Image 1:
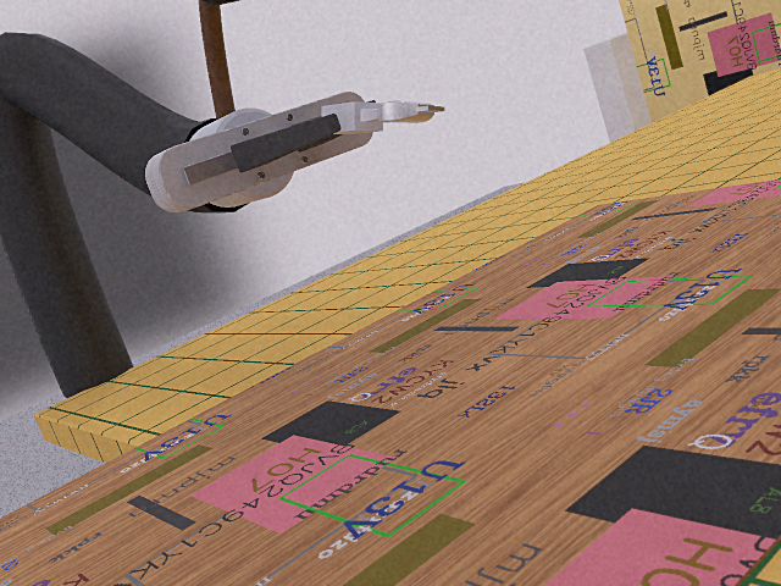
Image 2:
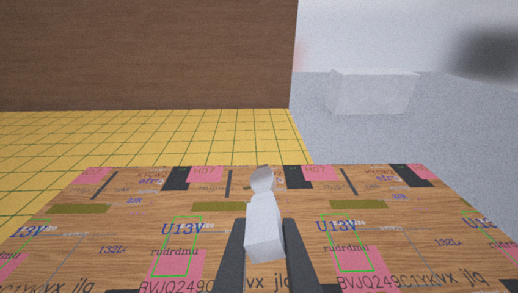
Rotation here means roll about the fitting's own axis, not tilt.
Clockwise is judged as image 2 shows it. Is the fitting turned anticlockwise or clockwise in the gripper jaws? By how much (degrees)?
anticlockwise, 17°

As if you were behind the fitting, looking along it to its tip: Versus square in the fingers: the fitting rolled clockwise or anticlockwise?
anticlockwise
